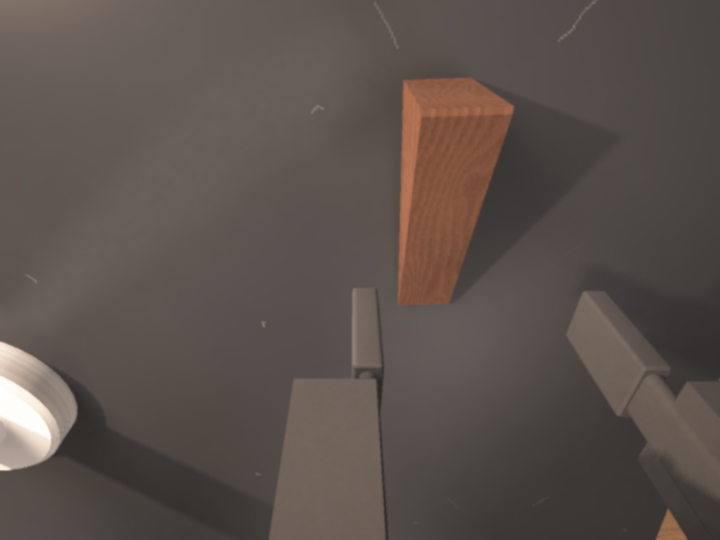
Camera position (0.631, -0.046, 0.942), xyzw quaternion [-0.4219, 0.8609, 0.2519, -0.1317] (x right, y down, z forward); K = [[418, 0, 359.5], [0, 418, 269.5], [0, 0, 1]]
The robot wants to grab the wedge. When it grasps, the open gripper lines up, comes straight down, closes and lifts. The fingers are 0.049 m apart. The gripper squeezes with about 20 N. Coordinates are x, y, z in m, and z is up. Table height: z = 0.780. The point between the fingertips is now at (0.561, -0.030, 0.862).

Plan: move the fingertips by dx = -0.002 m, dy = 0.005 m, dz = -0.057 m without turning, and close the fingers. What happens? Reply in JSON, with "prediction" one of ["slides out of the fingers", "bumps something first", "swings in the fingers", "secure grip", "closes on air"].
{"prediction": "secure grip"}

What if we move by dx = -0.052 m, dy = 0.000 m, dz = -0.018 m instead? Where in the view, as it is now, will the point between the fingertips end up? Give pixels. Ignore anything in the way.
(537, 374)
